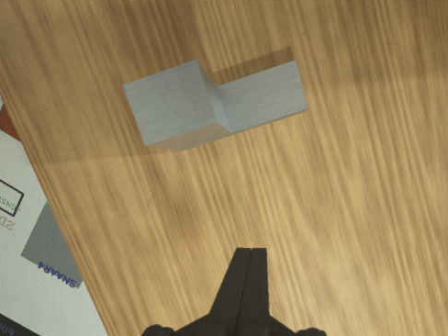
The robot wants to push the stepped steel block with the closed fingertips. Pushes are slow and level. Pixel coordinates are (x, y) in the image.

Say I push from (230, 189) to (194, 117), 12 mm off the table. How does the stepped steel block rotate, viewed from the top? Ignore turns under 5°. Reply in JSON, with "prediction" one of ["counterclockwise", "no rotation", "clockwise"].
{"prediction": "clockwise"}
